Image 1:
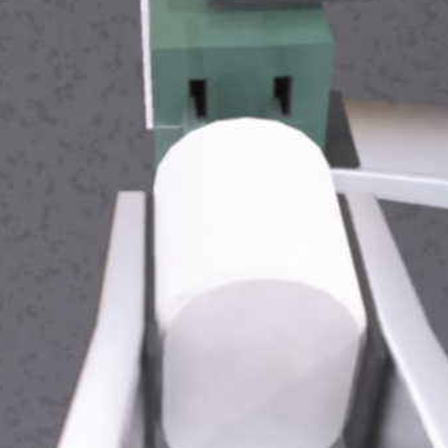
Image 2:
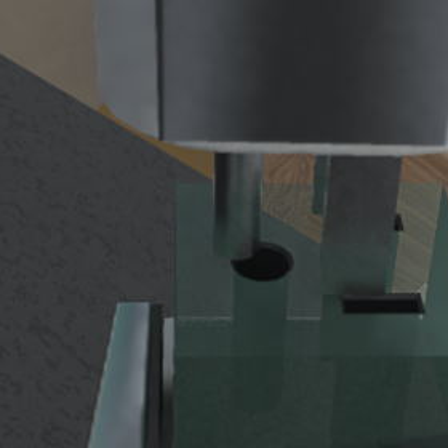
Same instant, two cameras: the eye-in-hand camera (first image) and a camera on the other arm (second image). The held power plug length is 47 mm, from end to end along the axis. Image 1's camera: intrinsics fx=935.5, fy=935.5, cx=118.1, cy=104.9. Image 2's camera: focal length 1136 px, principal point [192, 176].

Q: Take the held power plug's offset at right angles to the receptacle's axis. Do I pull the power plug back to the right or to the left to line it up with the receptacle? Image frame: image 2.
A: right
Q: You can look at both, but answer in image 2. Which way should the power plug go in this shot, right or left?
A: It should go right.
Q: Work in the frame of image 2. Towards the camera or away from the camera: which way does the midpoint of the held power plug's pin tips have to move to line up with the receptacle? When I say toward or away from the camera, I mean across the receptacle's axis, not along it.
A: towards
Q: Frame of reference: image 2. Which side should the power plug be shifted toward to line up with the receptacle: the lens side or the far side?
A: the lens side
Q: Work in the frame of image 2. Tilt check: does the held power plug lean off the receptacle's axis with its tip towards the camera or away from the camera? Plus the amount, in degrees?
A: 0.0°
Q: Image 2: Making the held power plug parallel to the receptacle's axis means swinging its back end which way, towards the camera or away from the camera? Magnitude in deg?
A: 0.0°
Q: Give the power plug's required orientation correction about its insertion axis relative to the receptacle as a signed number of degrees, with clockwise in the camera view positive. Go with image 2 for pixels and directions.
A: -2.3°
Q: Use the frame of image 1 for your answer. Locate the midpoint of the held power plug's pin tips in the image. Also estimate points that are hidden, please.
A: [228, 139]
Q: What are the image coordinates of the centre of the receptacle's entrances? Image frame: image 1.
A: [239, 125]
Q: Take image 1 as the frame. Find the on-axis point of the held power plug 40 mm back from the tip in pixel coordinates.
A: [251, 341]
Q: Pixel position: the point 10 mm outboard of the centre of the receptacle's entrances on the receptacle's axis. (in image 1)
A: [244, 166]
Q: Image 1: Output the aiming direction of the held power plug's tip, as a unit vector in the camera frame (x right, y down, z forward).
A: [0.02, -0.59, 0.81]
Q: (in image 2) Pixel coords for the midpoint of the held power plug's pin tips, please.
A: [294, 249]
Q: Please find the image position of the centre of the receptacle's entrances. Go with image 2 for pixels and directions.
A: [321, 261]
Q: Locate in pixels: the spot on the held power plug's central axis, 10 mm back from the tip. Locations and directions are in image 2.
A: [300, 167]
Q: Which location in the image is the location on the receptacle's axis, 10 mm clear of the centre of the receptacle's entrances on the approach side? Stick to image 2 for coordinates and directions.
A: [328, 178]
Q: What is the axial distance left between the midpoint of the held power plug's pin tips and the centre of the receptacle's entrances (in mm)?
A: 0 mm
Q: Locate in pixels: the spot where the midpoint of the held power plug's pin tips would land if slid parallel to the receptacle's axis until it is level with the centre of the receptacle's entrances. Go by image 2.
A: [294, 250]
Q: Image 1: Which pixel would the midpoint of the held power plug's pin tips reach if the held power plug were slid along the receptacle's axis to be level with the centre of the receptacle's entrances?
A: [228, 138]
